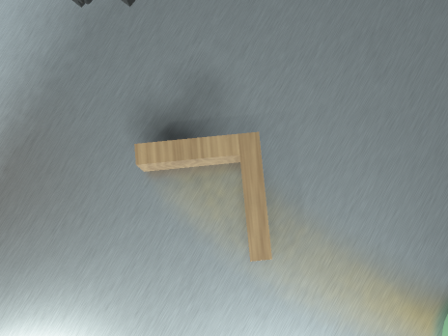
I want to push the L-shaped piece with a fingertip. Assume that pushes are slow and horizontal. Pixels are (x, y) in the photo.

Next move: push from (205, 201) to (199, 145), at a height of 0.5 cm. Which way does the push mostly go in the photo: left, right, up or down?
up

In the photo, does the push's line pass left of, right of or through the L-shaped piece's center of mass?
Left of it

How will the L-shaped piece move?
It slides, and turns clockwise by about 25° (seen from above).
